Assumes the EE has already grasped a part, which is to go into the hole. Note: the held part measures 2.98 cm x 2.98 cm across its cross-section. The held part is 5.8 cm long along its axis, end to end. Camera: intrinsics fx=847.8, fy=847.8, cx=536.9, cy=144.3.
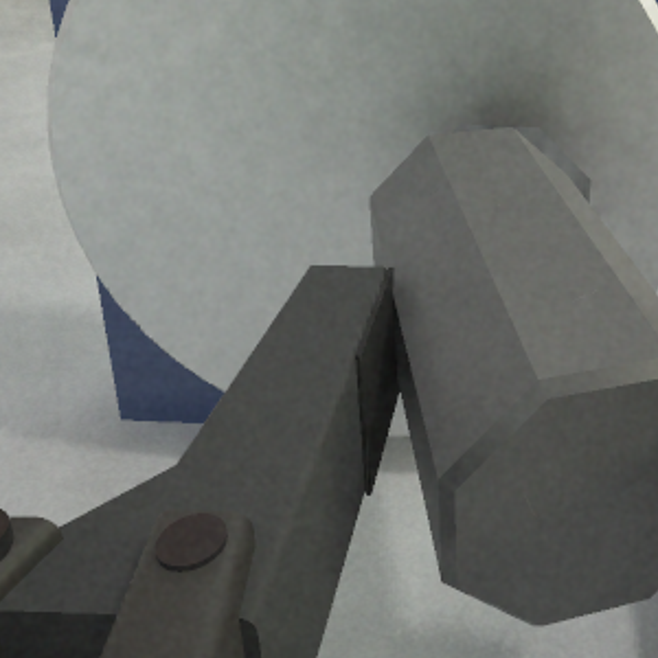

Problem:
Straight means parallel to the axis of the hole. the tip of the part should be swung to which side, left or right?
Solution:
right

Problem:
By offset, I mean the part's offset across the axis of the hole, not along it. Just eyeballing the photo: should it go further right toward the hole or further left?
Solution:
It should go further right.

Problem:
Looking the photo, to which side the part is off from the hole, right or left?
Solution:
Left

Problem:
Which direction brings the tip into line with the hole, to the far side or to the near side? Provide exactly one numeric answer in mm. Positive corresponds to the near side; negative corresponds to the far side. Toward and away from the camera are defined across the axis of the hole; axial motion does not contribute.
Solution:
-4.1

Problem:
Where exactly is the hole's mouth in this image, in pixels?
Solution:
(497, 211)

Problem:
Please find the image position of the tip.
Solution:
(470, 218)

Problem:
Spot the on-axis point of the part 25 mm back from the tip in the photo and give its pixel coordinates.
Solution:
(512, 310)

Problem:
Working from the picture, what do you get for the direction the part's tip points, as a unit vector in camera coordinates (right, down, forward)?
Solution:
[-0.28, -0.38, 0.88]

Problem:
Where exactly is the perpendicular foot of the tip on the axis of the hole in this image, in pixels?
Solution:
(492, 246)

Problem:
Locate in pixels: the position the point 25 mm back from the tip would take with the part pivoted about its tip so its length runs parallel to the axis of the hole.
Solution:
(451, 308)

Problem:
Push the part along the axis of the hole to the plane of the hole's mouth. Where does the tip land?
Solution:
(477, 185)
